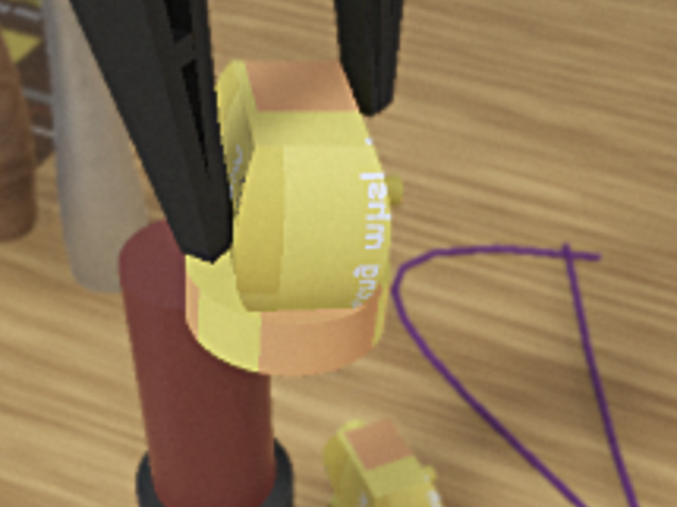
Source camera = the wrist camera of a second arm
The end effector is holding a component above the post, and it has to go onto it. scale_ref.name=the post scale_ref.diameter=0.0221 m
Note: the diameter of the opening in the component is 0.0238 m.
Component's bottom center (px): (285, 314)
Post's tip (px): (191, 259)
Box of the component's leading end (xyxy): [185, 257, 383, 377]
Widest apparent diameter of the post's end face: 147 px
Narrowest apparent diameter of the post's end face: 95 px
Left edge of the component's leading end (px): (185, 313)
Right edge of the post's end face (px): (264, 255)
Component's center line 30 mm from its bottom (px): (298, 124)
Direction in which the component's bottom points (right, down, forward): [-0.10, 0.74, 0.66]
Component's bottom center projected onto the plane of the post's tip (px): (286, 324)
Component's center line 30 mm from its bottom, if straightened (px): (279, 137)

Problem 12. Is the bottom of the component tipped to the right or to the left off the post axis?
Left

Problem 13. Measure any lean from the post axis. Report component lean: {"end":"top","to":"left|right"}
{"end":"top","to":"right"}

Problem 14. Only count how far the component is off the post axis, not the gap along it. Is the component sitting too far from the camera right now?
No

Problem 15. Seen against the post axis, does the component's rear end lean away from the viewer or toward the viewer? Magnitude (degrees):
Away, 6°

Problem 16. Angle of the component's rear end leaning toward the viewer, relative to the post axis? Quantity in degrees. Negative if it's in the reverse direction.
-6

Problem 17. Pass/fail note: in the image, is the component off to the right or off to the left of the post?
Off to the right

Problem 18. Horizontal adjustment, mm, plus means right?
-13.1 mm
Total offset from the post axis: 20.2 mm
